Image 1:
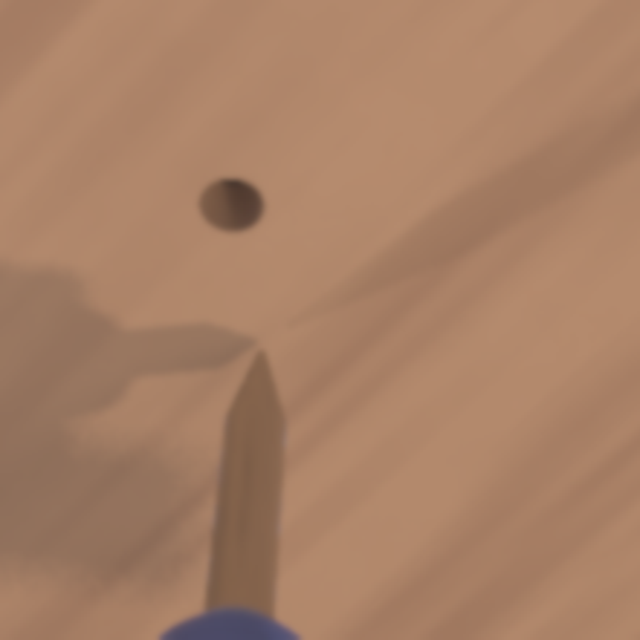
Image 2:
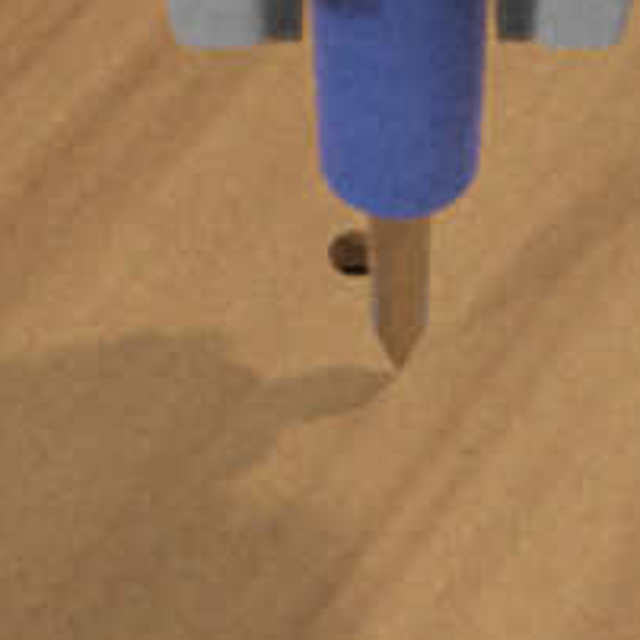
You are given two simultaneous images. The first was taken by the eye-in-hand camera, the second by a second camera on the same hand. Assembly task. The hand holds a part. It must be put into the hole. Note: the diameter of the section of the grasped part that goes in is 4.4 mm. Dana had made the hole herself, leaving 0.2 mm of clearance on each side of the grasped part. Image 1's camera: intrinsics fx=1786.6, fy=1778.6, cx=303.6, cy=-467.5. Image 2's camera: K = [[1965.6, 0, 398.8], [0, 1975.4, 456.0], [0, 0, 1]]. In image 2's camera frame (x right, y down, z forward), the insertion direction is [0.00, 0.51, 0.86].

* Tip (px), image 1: x=261, y=353
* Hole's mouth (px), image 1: x=231, y=205
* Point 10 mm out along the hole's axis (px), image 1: x=219, y=309
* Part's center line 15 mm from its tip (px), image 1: x=246, y=530
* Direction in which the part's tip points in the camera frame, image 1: [0.04, -0.33, 0.94]
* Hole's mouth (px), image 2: x=356, y=253
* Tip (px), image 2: x=399, y=367
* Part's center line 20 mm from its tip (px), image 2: x=399, y=204
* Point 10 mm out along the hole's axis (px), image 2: x=353, y=174
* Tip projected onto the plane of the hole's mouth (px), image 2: x=399, y=375
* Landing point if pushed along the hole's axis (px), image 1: x=262, y=341
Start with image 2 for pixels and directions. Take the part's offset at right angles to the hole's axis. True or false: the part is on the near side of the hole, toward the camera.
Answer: True
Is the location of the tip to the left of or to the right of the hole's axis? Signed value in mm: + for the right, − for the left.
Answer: 3
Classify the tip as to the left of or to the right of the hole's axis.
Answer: Right
